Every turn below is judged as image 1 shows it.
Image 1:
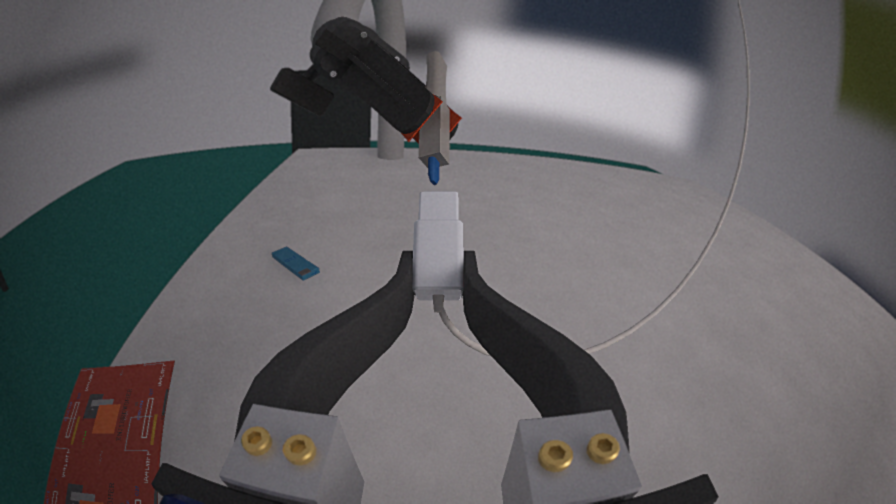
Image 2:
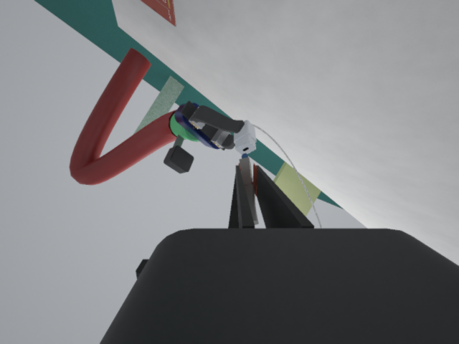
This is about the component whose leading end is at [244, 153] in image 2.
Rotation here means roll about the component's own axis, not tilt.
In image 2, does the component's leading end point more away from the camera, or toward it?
away
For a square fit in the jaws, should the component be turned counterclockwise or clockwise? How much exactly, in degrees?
counterclockwise, 15.6°
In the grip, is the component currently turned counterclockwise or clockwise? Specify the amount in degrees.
clockwise, 15.6°
